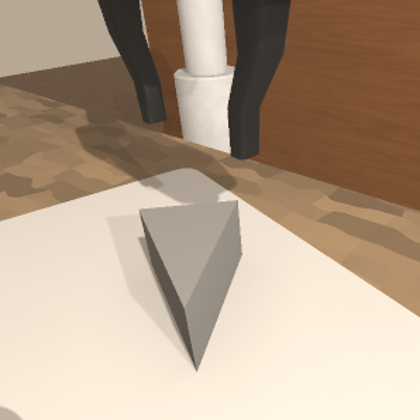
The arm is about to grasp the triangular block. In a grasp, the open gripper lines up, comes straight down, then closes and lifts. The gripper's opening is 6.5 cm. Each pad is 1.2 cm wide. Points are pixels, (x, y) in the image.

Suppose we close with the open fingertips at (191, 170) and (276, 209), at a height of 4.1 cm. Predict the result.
The fingers miss it, and close on air.
